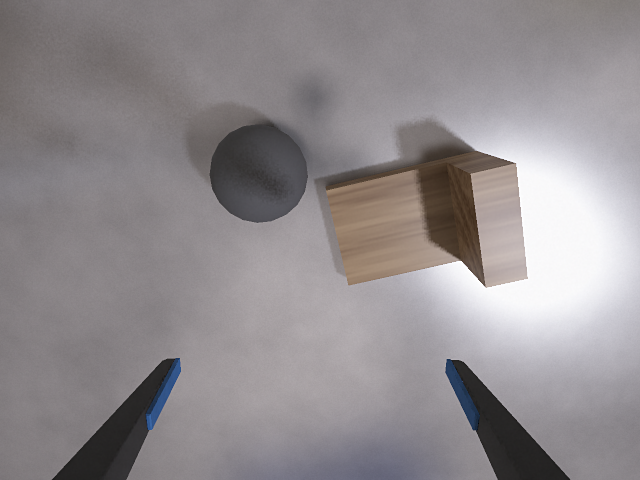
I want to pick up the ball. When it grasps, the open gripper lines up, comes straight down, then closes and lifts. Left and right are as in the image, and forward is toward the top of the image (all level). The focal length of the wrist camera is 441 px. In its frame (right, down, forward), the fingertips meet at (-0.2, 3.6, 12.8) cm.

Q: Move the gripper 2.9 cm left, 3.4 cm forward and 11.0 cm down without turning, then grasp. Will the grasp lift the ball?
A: Yes

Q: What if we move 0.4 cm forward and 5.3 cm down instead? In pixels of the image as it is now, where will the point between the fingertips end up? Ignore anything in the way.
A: (314, 280)

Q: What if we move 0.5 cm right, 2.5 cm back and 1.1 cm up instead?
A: (332, 465)

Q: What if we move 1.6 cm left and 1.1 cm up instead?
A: (253, 388)

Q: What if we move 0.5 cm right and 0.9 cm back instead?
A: (331, 391)

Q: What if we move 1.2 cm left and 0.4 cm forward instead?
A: (272, 354)

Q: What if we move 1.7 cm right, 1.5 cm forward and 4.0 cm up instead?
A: (398, 414)
